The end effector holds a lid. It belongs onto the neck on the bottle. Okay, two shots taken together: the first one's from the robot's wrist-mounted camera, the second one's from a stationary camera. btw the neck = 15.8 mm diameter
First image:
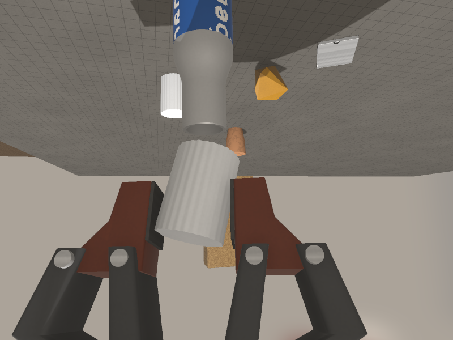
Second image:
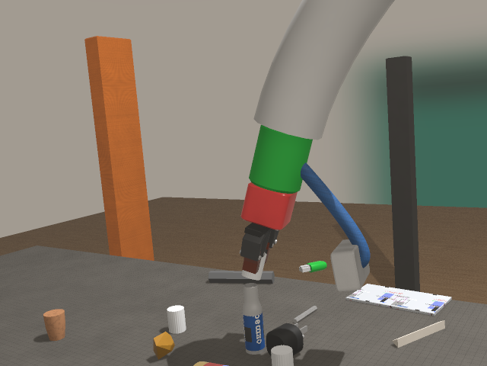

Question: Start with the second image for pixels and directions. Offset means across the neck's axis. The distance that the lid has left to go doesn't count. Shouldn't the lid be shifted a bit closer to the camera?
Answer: No
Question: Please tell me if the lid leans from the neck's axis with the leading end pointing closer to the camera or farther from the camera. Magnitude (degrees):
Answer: 6.1 degrees closer
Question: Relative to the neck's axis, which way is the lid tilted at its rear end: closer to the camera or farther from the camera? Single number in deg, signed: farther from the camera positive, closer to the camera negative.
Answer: +6.1
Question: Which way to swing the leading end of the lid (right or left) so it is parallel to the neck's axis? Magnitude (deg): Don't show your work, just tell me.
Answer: 18.8 degrees right
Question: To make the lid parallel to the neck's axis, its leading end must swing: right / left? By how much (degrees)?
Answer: 18.8 degrees right
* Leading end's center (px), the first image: [208, 155]
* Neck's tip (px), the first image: [204, 129]
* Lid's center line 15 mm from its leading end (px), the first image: [198, 197]
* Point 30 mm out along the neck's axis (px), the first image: [206, 215]
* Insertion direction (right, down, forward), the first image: [-0.03, -0.99, 0.14]
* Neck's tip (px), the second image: [250, 285]
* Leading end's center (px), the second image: [250, 277]
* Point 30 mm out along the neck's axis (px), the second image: [248, 258]
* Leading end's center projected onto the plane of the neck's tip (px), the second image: [251, 285]
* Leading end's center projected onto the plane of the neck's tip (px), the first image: [208, 128]
